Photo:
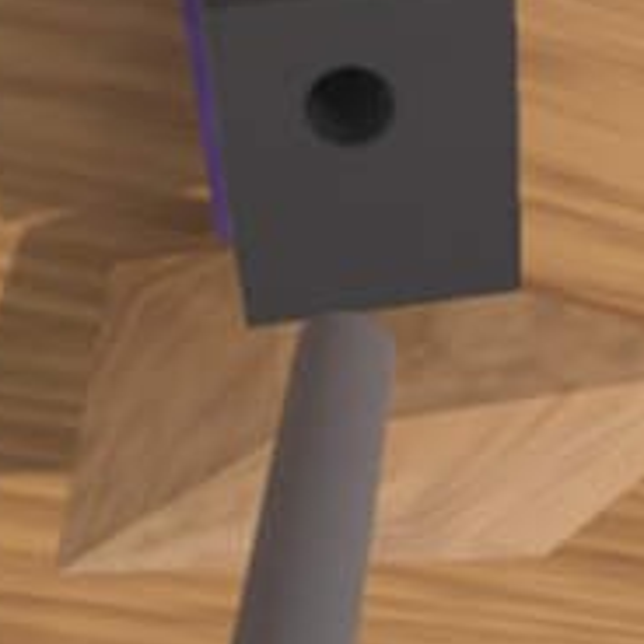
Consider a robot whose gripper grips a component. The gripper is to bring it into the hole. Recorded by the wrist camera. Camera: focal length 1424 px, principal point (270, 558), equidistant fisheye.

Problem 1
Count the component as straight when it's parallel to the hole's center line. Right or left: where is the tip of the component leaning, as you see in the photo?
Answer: right

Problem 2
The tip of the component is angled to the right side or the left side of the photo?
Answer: It is angled to the right side.

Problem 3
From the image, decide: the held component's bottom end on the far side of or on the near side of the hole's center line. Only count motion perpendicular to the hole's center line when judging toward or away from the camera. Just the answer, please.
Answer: far side

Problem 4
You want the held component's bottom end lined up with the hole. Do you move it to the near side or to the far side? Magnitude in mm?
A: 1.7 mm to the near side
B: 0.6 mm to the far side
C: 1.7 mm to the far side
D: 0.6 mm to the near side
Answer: A

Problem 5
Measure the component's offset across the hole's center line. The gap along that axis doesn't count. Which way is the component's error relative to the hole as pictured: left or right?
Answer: Left

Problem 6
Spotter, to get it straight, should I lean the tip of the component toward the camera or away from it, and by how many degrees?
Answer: Away from the camera, 2°
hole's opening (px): (348, 108)
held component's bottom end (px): (346, 351)
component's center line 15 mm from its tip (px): (322, 486)
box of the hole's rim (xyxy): [304, 68, 392, 148]
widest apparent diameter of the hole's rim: 89 px
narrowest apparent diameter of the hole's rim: 79 px
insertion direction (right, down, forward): [-0.10, -0.66, 0.74]
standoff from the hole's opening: 38.1 mm
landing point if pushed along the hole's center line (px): (290, 142)
